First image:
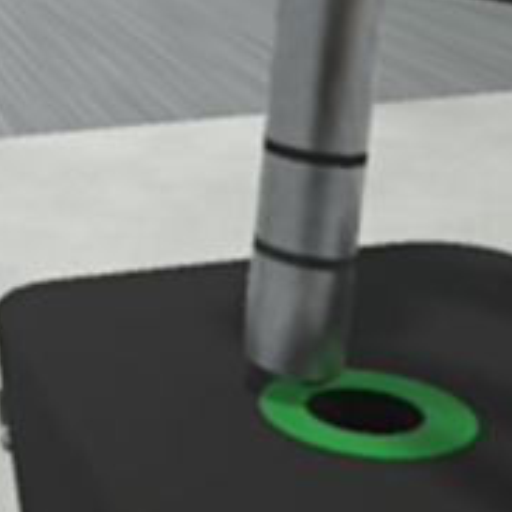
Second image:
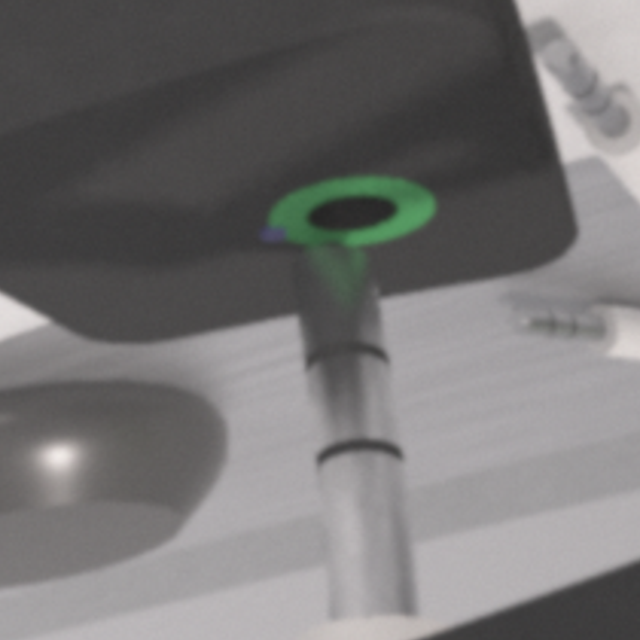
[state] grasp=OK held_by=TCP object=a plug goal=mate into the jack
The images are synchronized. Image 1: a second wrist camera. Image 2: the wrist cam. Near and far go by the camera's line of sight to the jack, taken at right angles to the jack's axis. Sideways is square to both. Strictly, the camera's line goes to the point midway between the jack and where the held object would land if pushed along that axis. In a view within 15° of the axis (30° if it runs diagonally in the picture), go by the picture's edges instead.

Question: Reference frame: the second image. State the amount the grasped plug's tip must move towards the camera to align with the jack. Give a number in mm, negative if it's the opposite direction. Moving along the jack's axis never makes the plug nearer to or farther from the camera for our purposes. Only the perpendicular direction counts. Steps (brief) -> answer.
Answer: The second image: tip at [329, 257], jack at [352, 213]
The first image: tip at [290, 372], jack at [363, 410]
Let g be the gap along the axis, d the offset away from the second image's camera, and s the offset to the right in the second image
s ≈ -2.3 mm
In the second image it looks 3.0 mm out along the axis: 0.93 g + 0.38 d = 3.0
In the first image it looks -4.2 mm across the axis (right is positive): -0.98 d + 0.21 s = -4.2
Solving: g = 1.7 mm, d = 3.8 mm
Answer: +3.8

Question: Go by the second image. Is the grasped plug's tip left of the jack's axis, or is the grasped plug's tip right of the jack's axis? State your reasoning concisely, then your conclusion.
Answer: Tip at [329, 257], jack at [352, 213]
Gap along the axis ≈ 1.7 mm
Pushed straight in, it lands at [325, 235]
Its miss has a component of 30.4 px left
Scale that way ≈ 12.99 px/mm
Offset = 30.4 / 12.99 = 2.3 mm
Answer: Left

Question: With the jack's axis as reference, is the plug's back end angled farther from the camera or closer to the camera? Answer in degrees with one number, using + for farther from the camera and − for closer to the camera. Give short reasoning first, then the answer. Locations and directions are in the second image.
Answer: If it were straight, the plug would be seen about 69° from end-on
It's seen about 58° from end-on
Its back end leans 69 - 58 = 11° closer to the camera, so its tip points farther from the camera
Answer: -11
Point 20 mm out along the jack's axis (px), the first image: [327, 134]
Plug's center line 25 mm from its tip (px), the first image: [326, 38]
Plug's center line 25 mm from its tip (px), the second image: [371, 572]
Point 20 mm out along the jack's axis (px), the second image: [396, 482]
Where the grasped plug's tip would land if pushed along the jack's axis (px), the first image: [293, 394]

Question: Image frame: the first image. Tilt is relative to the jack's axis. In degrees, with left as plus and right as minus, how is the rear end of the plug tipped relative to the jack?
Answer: -11°

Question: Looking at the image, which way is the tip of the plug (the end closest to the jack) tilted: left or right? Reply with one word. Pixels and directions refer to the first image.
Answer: left
